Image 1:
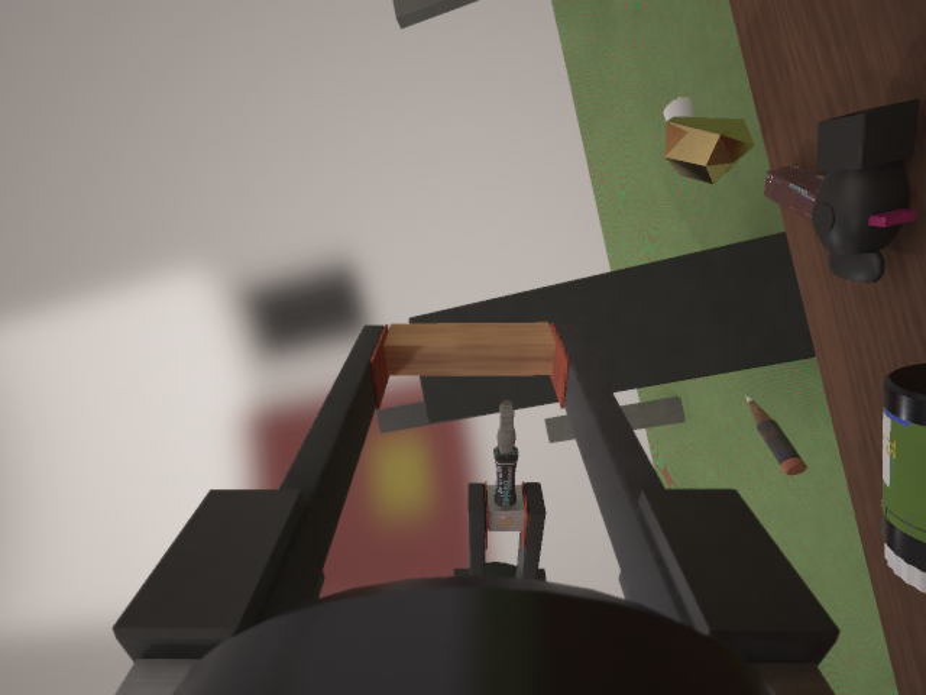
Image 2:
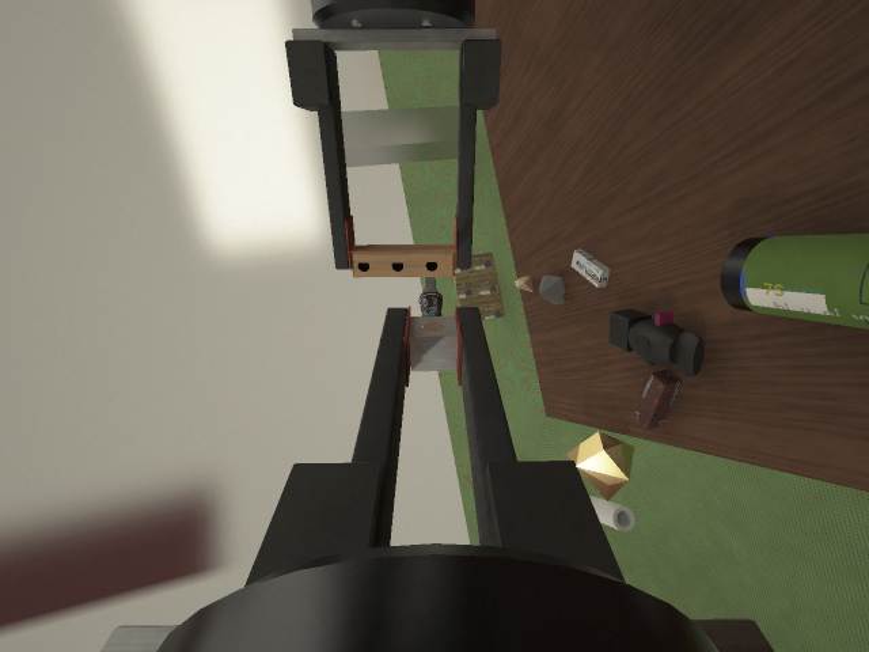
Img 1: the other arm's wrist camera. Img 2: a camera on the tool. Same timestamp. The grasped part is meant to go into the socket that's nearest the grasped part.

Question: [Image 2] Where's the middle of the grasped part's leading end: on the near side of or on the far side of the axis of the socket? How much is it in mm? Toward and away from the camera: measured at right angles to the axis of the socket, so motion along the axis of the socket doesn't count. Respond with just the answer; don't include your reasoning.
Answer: 0.7 mm to the far side
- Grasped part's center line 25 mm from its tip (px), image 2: (430, 296)
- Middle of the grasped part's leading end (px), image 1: (507, 403)
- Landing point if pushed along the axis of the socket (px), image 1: (509, 363)
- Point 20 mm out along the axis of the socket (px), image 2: (431, 277)

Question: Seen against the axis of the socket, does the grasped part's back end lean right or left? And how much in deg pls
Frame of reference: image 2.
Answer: 1 deg right
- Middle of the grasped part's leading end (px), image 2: (429, 279)
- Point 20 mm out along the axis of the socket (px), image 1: (509, 401)

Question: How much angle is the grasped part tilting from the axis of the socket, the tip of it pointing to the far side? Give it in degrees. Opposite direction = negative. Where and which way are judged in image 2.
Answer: 0
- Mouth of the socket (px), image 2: (431, 265)
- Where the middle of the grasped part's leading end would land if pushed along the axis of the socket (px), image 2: (430, 266)

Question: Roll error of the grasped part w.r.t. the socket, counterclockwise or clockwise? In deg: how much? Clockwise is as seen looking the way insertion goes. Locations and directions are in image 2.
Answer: Can't tell exactly from this view: probably between 11 deg clockwise and 22 deg counterclockwise. A closer look or another angle would help.
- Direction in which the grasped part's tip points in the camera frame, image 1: [-0.04, -0.85, -0.53]
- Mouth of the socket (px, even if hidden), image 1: (512, 364)
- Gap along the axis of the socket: 21.9 mm

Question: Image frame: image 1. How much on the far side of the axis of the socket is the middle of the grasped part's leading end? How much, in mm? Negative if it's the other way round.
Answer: 0.5

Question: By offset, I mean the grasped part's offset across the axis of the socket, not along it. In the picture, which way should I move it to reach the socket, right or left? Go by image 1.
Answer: right

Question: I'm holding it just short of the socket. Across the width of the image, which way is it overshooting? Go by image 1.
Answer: To the left.
